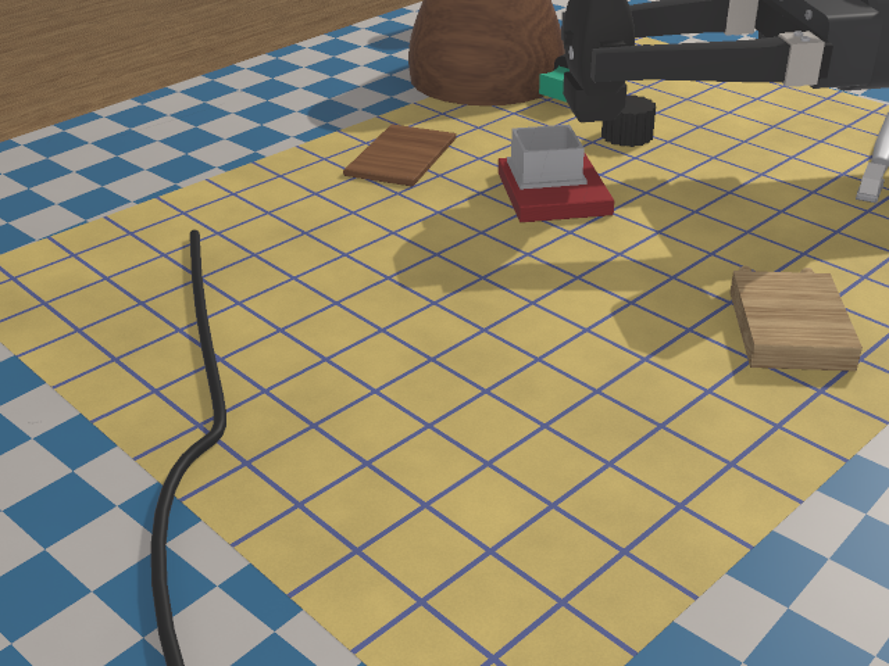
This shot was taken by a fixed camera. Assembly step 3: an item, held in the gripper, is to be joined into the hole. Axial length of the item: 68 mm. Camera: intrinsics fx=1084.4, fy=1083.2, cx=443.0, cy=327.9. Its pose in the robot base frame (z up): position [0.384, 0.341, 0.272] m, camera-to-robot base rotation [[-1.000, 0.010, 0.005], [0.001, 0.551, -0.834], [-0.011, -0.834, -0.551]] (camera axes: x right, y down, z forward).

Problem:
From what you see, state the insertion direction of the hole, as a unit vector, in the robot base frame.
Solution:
[0.00, 0.00, -1.00]
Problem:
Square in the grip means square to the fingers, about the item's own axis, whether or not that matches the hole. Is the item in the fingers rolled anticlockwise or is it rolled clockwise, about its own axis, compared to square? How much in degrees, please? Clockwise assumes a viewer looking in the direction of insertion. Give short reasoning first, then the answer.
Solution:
Across its leading end, its midline runs from [574, 115] to [610, 113]
Square in the fingers, that would run from [574, 115] to [610, 113]
So it's rolled about 0°
=> 0°
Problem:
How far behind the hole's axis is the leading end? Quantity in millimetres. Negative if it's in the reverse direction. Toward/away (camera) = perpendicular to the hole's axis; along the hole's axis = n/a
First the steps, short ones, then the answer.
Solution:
Leading end at [592, 114], hole at [547, 138]
Gap along the axis ≈ 10.9 mm
Pushed straight in, it lands at [591, 133]
Its miss has a component of 6.7 px away from the viewer
Scale that way ≈ 0.73 px/mm
Offset = 6.7 / 0.73 = 9.2 mm
=> 9.2
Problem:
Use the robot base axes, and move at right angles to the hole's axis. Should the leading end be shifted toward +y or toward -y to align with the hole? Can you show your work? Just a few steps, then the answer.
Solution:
Move to the right ≈ -24.0 mm, along [-0.99, 0.12, 0.00]
Move away from the viewer ≈ -9.3 mm, along [-0.12, -0.99, 0.00]
y: -24.0 × 0.12 + -9.3 × -0.99 = 6.3 mm
=> +y
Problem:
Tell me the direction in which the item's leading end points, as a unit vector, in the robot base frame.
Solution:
[0.00, 0.00, -1.00]
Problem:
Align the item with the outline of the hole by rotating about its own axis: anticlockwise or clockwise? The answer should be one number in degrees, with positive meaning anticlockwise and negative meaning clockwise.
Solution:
-1
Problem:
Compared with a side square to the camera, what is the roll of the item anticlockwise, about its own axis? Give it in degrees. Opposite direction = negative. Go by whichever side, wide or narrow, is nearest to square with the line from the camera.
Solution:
17
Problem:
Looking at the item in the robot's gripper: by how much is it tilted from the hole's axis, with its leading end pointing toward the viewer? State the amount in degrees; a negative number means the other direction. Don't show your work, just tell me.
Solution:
0
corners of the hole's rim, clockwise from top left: [515, 129], [567, 125], [580, 147], [526, 151]
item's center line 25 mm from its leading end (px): [595, 70]
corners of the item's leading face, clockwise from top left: [570, 108], [605, 106], [615, 120], [579, 122]
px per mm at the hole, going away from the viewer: 0.7
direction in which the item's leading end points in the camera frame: [0.01, 0.83, 0.55]
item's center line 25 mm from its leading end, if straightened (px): [595, 70]
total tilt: 0°
